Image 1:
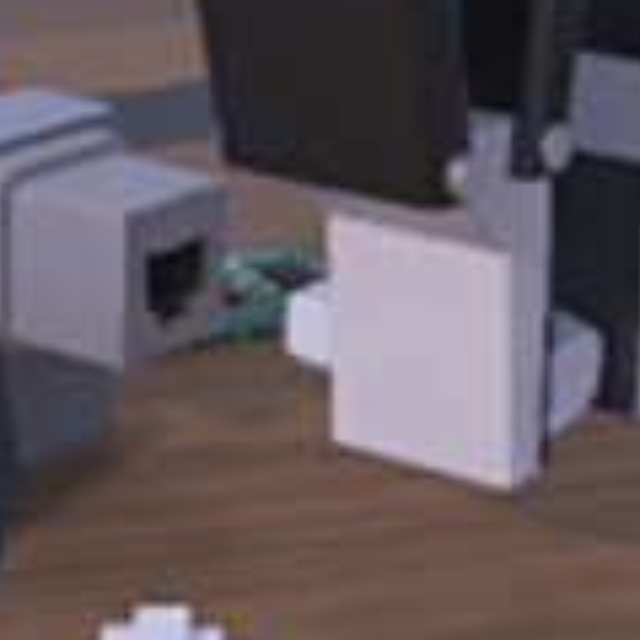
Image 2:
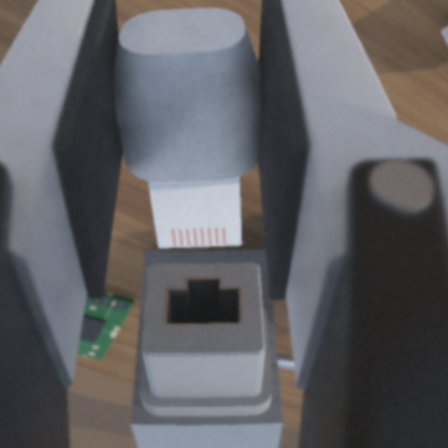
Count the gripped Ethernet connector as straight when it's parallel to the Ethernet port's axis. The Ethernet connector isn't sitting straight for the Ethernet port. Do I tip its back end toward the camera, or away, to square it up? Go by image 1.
Toward

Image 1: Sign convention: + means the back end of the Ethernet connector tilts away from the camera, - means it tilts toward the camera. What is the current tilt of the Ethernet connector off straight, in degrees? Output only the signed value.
+2

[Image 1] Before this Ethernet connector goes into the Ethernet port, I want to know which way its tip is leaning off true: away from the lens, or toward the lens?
Toward the lens
